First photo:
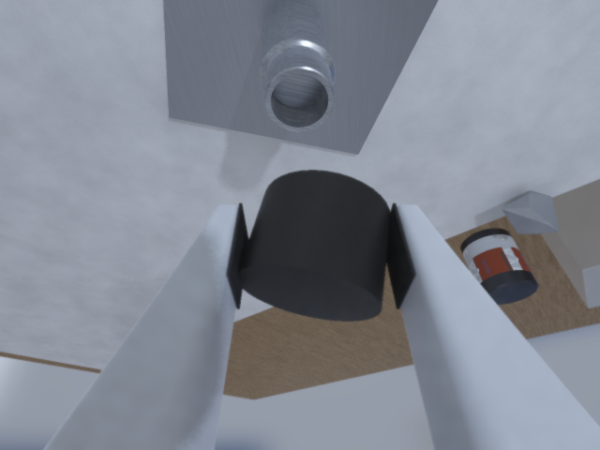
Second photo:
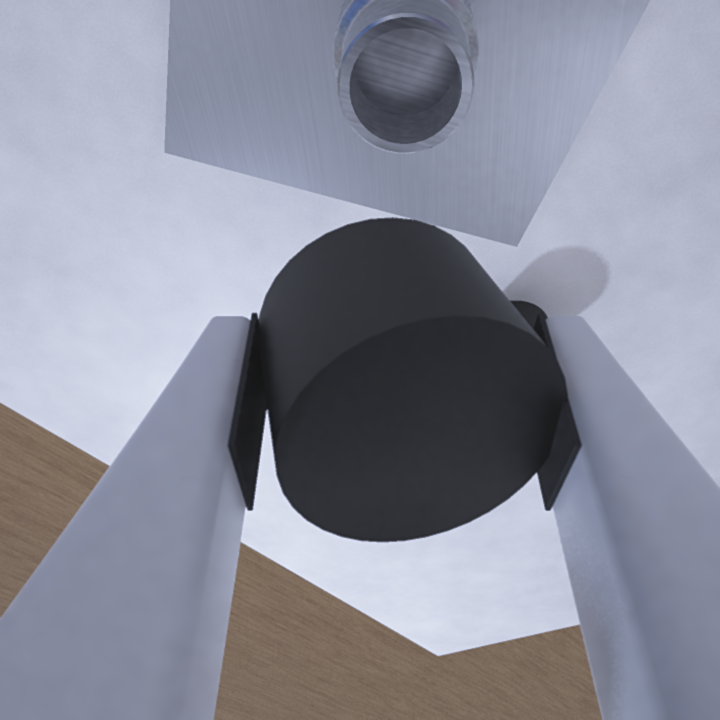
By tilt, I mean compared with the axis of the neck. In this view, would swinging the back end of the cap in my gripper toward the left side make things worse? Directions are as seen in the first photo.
Yes
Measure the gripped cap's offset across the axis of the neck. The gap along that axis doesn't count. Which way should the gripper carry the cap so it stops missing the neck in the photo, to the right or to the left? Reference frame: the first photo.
It should carry it to the left.
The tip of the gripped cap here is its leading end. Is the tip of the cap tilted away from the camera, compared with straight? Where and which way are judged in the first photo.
No
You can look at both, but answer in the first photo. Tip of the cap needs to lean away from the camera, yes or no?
Yes
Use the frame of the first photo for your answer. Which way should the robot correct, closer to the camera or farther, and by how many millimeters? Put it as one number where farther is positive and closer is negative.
+9.3 mm
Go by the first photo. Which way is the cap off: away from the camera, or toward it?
toward
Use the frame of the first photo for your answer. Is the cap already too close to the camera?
Yes
